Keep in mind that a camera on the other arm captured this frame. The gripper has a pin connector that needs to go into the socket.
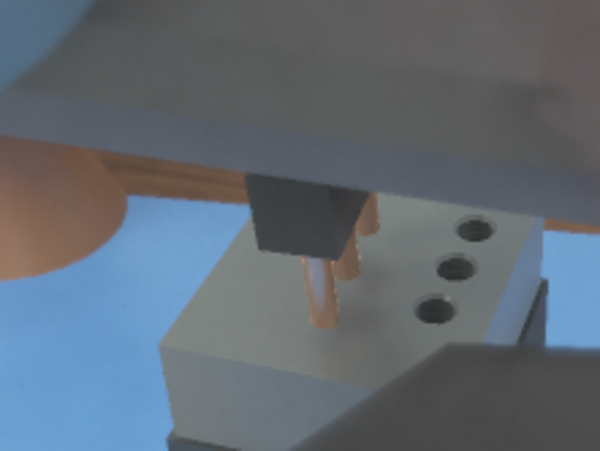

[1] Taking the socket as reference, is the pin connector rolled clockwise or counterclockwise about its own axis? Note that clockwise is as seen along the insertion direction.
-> Counterclockwise
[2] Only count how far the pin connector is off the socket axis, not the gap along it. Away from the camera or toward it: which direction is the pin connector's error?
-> Toward the camera.
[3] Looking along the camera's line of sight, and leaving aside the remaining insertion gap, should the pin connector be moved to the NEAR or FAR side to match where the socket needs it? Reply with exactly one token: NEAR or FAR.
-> FAR
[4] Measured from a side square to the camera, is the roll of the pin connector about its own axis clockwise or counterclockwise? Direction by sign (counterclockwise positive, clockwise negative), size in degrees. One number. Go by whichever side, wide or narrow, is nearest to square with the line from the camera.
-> -22
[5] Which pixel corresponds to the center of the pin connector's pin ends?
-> [347, 271]
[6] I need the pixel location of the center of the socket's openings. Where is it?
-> [456, 266]
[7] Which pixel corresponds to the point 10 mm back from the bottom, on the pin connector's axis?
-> [341, 228]
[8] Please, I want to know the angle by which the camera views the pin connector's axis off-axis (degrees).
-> 48
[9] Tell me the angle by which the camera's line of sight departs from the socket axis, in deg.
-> 51
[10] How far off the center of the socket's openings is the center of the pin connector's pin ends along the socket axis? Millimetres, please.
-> 4 mm
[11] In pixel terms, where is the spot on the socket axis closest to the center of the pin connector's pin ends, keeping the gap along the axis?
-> [456, 251]
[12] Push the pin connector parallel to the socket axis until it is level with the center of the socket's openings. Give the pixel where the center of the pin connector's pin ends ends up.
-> [348, 287]
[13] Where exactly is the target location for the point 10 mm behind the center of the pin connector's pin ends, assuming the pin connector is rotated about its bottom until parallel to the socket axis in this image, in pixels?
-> [344, 226]
